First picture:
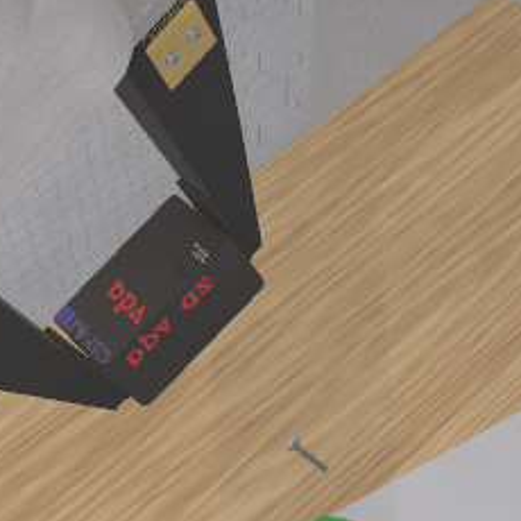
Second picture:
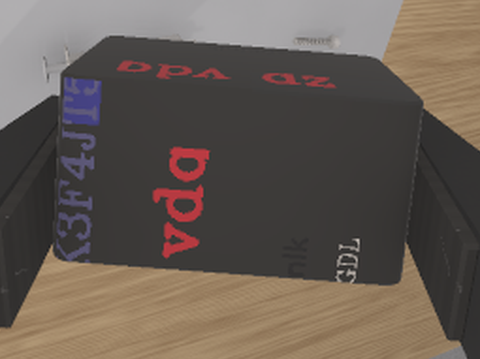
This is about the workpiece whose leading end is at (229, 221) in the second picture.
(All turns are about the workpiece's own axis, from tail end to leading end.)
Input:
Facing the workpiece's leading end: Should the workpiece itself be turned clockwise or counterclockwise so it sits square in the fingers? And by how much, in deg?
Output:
Counterclockwise, 0.2°
